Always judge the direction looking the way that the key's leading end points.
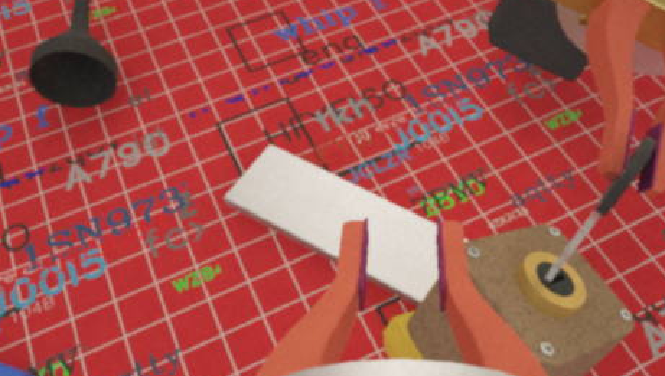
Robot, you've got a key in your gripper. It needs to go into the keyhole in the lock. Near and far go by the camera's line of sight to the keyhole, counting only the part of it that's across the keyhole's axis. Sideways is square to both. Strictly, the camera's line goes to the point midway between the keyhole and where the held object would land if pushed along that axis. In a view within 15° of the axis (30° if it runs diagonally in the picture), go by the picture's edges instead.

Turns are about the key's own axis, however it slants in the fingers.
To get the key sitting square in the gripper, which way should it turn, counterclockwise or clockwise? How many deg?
counterclockwise, 25°
